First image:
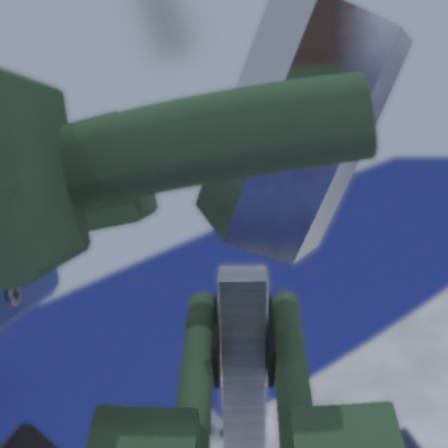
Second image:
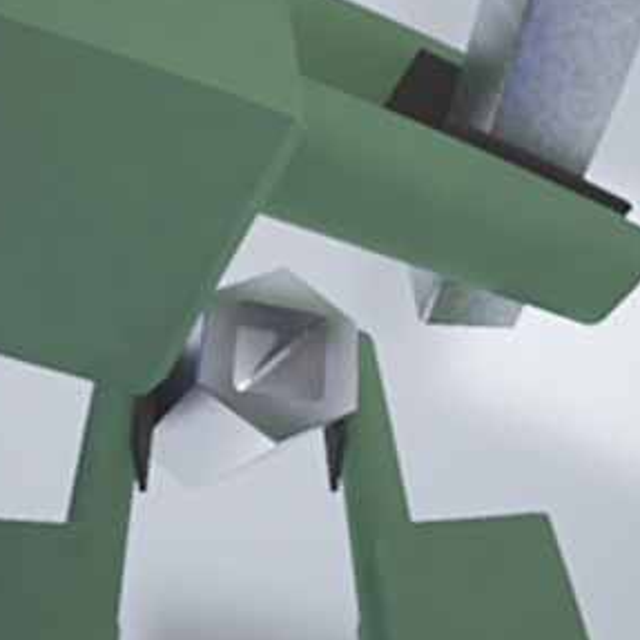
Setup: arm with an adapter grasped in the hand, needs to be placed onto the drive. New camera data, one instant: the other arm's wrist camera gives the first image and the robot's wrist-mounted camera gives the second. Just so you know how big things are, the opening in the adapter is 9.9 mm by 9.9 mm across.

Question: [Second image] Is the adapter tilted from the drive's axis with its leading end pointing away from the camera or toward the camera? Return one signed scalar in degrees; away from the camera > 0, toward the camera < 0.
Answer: -16
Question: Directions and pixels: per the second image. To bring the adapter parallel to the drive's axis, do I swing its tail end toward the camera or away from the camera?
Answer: toward
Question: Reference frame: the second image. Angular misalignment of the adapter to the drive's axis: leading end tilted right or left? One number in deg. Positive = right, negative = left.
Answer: 18
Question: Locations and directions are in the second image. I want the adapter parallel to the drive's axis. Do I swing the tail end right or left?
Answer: right
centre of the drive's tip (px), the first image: [242, 273]
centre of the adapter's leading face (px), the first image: [257, 227]
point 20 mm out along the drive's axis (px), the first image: [241, 168]
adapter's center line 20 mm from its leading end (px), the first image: [308, 104]
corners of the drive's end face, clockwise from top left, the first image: [219, 265], [266, 265], [268, 281], [216, 282]
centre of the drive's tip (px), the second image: [459, 289]
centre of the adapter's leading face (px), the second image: [282, 350]
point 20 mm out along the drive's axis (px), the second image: [405, 415]
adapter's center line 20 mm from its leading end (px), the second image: [227, 399]
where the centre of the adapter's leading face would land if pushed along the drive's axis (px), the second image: [300, 261]
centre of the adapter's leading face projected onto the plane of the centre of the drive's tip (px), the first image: [257, 303]
